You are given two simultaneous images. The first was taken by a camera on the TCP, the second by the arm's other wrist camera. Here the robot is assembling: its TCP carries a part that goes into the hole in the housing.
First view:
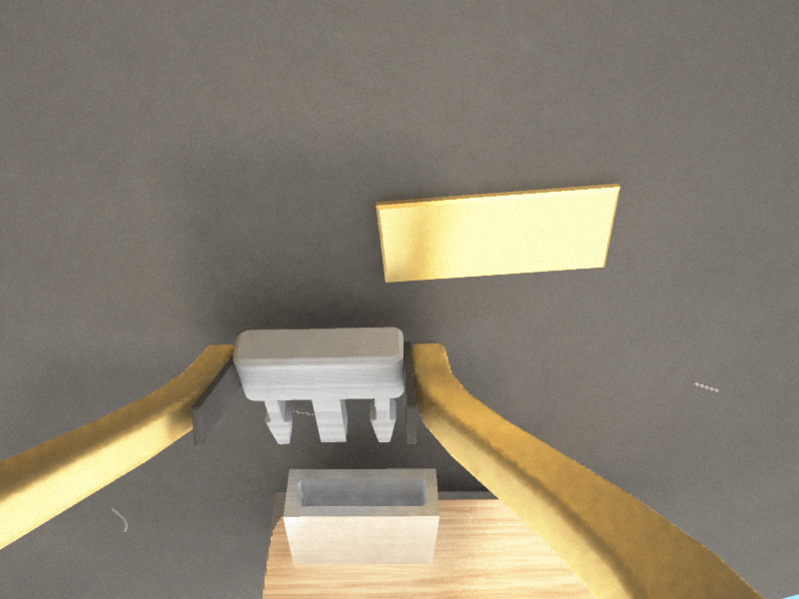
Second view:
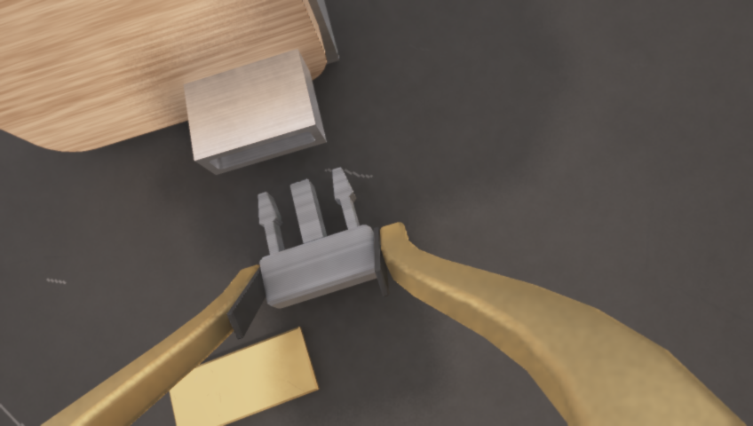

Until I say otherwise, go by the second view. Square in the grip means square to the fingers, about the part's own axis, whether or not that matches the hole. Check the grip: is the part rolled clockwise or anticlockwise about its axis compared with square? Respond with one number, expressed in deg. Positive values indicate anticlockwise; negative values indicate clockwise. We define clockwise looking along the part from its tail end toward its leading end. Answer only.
0

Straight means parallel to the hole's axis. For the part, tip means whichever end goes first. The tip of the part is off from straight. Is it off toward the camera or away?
away

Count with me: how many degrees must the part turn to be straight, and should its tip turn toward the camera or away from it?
5 degrees, toward the camera.

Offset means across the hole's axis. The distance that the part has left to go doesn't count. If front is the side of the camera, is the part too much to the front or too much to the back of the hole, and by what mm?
Too much to the back, 8.8 mm.

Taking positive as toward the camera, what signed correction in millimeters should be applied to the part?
+8.8 mm

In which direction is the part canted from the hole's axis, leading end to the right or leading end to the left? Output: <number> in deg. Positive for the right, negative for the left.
-1

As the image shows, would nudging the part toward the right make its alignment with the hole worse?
Yes

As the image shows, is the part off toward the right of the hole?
Yes
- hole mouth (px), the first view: [362, 492]
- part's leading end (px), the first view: [334, 431]
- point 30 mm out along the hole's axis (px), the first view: [360, 417]
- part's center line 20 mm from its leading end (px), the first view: [326, 384]
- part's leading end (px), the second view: [302, 184]
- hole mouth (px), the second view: [262, 151]
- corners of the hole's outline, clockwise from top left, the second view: [207, 161], [309, 130], [316, 141], [219, 169]
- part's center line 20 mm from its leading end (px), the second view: [316, 243]
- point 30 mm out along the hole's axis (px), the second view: [281, 247]
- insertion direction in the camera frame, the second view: [-0.24, -0.93, 0.27]
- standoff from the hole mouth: 9.4 mm
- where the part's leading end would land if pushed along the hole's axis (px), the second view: [296, 158]
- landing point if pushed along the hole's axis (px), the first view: [336, 452]

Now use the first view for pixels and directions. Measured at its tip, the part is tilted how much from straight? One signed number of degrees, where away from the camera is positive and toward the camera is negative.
+4°

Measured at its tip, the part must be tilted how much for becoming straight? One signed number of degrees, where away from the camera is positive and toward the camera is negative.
-4°
